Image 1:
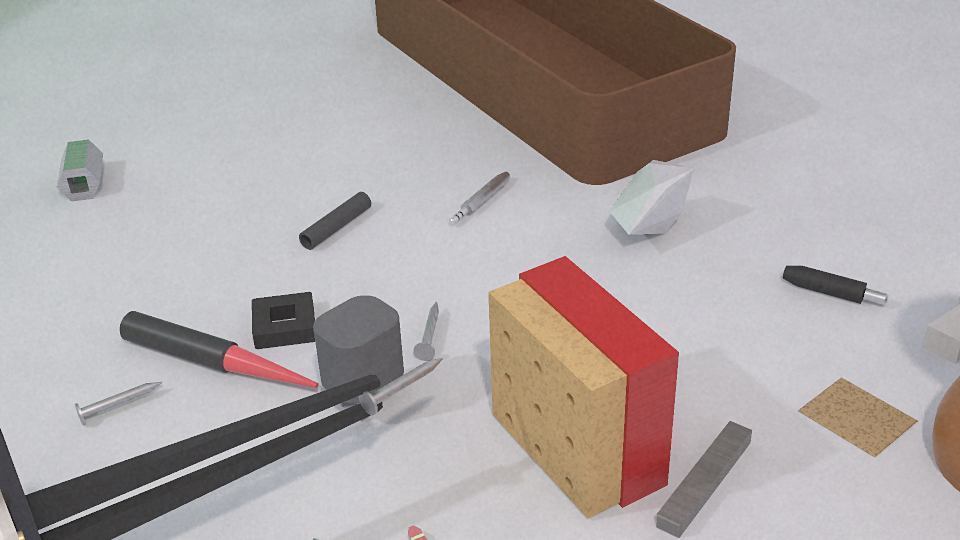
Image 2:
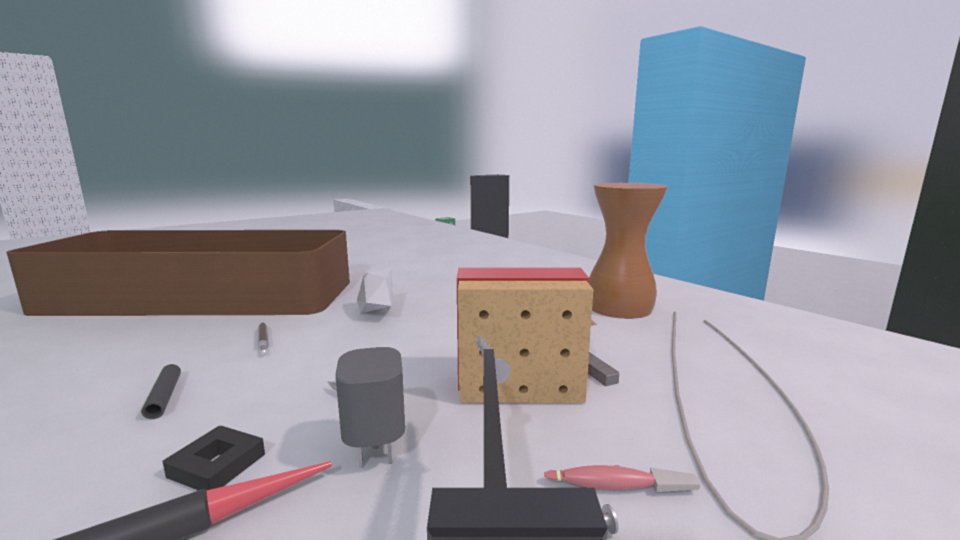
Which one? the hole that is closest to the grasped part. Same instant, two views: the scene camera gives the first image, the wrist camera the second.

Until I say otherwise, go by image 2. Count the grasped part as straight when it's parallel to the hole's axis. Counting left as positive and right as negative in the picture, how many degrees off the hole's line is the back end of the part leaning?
-12°

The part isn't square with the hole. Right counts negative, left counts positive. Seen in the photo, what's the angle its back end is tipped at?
-12°

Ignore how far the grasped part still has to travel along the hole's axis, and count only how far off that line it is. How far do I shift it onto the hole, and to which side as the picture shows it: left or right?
3 mm to the right
